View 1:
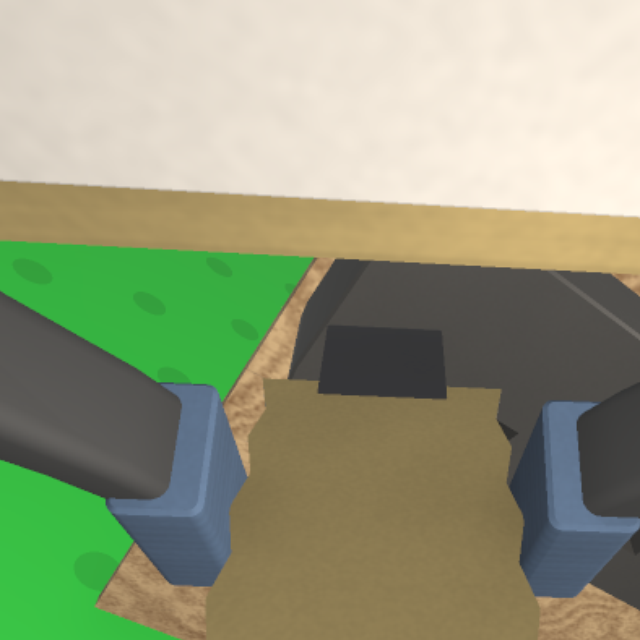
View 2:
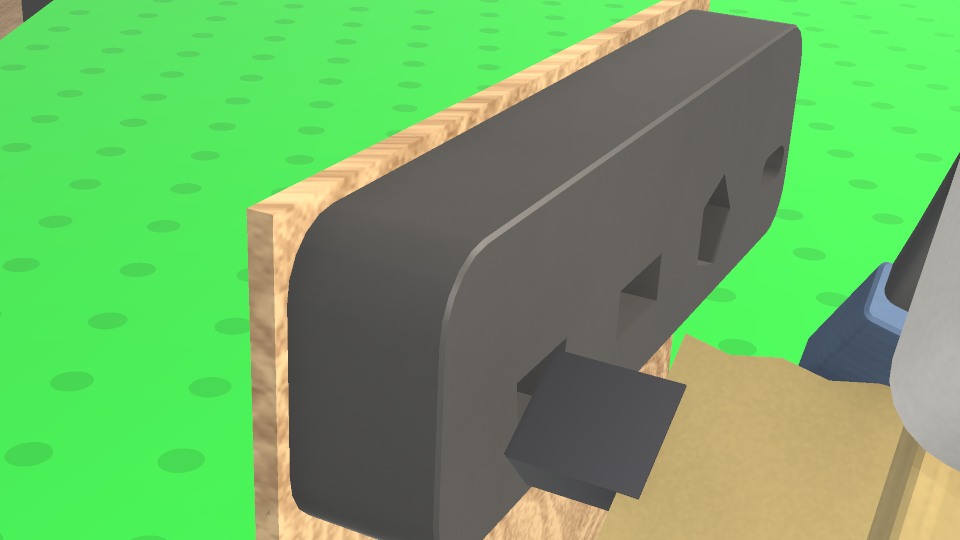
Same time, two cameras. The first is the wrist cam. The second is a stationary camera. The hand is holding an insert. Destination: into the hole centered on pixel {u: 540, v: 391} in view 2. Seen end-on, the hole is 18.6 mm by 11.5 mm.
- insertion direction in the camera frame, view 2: [-0.88, -0.22, 0.41]
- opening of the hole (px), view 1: (462, 430)
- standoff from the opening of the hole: 10.3 mm
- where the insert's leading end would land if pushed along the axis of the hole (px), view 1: (385, 325)
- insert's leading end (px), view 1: (383, 356)
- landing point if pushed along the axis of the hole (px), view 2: (470, 401)

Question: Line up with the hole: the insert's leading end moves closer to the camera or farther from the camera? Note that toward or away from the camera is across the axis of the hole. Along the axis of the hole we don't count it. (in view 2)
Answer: farther
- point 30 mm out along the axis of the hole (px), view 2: (719, 442)

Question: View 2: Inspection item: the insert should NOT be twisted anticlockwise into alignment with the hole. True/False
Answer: True
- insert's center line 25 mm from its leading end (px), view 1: (380, 450)
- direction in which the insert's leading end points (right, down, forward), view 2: [-0.88, -0.22, 0.41]
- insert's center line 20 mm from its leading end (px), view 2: (671, 461)
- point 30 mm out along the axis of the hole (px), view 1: (473, 539)
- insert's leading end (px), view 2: (535, 421)
